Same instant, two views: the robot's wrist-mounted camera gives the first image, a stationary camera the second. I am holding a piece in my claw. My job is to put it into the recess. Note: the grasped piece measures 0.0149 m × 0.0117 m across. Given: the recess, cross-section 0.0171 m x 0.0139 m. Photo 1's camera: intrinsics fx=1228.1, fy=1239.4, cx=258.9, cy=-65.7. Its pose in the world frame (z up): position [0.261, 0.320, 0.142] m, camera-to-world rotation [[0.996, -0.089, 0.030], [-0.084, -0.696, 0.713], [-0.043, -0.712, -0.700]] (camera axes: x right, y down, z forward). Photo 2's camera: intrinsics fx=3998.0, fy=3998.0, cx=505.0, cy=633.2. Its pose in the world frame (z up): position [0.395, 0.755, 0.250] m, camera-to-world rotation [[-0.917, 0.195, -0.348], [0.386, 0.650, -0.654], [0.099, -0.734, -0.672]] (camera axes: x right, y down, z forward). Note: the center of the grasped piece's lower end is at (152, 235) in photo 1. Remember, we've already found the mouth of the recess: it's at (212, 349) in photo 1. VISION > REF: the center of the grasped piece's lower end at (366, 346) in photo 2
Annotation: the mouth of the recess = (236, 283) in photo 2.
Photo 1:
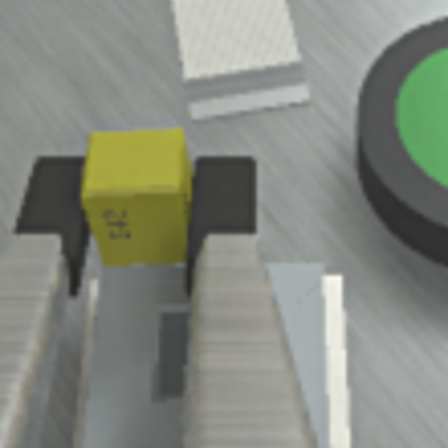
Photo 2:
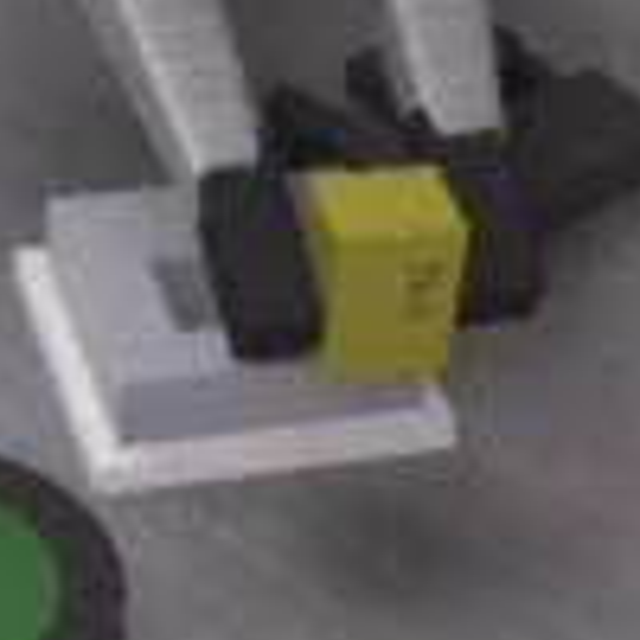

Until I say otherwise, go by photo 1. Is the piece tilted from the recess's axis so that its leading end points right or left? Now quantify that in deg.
2° right

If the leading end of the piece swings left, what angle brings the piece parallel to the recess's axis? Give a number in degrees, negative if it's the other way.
2

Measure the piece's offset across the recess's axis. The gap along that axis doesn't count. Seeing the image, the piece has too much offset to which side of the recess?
The left

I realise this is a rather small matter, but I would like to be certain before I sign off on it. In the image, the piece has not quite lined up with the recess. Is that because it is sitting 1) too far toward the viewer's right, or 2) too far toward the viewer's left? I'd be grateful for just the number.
2

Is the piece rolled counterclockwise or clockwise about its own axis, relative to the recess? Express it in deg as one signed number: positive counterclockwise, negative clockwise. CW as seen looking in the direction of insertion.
0

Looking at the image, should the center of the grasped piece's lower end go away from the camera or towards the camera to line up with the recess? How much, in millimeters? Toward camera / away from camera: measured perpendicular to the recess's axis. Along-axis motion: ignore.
20 mm towards

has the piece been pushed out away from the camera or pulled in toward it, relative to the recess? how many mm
pushed out away from the camera, 20 mm
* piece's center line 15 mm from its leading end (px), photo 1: (138, 181)
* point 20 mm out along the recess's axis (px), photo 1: (203, 282)
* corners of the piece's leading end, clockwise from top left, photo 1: (114, 211), (194, 207), (191, 261), (109, 265)
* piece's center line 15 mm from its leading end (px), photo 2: (382, 241)
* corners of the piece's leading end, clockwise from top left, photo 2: (298, 323), (409, 314), (435, 370), (322, 380)
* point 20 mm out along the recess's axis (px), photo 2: (246, 143)
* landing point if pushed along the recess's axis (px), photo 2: (364, 370)
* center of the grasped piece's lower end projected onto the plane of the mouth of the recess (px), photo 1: (154, 246)

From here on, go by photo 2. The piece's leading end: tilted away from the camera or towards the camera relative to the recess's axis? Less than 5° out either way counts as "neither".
neither
